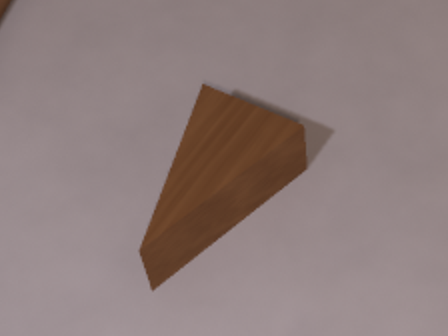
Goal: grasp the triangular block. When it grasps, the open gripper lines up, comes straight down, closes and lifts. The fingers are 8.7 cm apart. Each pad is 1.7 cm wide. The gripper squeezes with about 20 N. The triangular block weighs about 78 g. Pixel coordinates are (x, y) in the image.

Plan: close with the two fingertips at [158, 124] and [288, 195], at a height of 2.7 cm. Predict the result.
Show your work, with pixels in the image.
Way in: clear.
The fingers overlap it by 1.2 cm from their tips.
Width at the pads: 4.9 cm
Once gripped, the pads press on it about 15° from head-on.
Weight: about 78 g
Center of mass: [221, 171], 0.3 cm horizontally from the middle of where it's gripped
The pads can hold that.
Answer: It's held firmly, and lifts cleanly.
